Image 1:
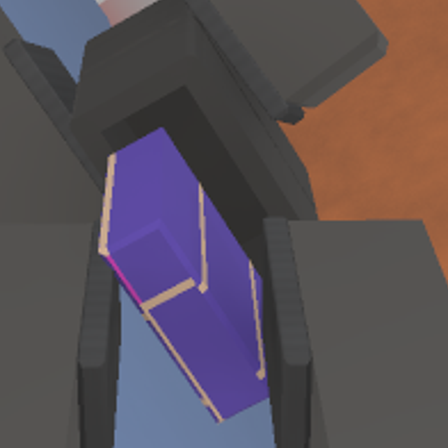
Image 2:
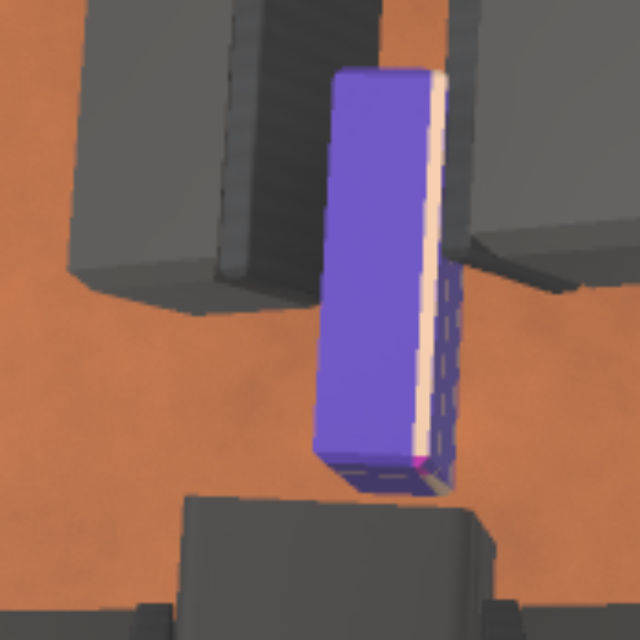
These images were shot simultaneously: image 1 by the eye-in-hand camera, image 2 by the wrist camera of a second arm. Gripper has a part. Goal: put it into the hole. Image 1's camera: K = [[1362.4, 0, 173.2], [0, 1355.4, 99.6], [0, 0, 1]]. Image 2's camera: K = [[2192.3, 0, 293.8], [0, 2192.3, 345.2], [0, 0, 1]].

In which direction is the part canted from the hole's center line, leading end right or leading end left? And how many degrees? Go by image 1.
0°
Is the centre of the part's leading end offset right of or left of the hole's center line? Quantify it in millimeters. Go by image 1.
Left, 1.7 mm
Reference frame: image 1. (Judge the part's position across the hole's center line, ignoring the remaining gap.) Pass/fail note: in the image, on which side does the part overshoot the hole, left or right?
Left
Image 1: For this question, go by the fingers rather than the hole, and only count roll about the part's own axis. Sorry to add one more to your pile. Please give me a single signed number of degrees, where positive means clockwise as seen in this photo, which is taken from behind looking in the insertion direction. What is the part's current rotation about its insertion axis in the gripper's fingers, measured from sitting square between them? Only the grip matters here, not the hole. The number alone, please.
-30
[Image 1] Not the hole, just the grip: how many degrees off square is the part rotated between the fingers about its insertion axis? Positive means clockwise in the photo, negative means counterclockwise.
-30°
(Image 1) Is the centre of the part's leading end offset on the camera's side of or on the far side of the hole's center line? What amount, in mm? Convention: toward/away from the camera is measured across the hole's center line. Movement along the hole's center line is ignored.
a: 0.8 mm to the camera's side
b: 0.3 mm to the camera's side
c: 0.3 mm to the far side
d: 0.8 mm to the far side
d
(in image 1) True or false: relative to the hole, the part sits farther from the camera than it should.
True
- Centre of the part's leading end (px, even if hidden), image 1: [187, 218]
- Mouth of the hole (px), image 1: [202, 200]
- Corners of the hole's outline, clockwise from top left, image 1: [100, 131], [185, 84], [301, 266], [219, 309]
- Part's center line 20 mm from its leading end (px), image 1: [189, 312]
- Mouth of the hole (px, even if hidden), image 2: [354, 522]
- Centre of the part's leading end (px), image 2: [388, 480]
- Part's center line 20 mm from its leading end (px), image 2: [404, 156]
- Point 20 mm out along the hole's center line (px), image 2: [372, 197]
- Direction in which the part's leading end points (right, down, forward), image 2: [-0.06, 0.99, -0.15]
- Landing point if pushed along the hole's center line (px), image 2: [385, 523]
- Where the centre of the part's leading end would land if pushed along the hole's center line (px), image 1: [187, 207]
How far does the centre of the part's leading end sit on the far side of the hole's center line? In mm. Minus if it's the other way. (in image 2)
-0.3
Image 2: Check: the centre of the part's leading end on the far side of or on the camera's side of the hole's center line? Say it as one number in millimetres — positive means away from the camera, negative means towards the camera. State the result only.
-0.3
